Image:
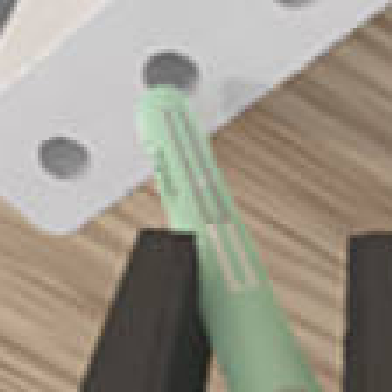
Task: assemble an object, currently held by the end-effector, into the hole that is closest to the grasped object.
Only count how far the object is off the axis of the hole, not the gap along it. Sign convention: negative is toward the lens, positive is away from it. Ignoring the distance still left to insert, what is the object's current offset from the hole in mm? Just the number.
1

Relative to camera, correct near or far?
Near

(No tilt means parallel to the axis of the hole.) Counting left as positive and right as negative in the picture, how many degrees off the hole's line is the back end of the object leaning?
-15°

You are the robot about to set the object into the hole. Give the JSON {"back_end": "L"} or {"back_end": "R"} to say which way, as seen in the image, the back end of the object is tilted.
{"back_end": "R"}

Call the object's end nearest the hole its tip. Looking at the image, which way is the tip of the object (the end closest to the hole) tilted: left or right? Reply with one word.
left

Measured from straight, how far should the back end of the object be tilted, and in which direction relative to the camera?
15°, away from the camera

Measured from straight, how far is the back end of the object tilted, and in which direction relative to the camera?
15°, toward the camera
